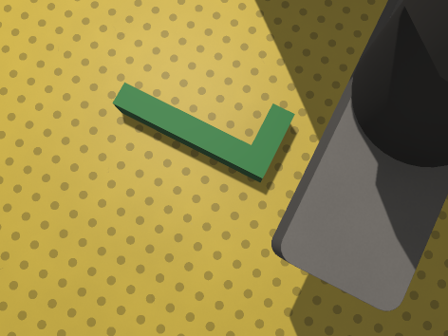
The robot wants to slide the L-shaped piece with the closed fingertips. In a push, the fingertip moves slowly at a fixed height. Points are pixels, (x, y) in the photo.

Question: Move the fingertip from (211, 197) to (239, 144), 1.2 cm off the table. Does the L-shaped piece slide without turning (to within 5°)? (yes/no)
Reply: no
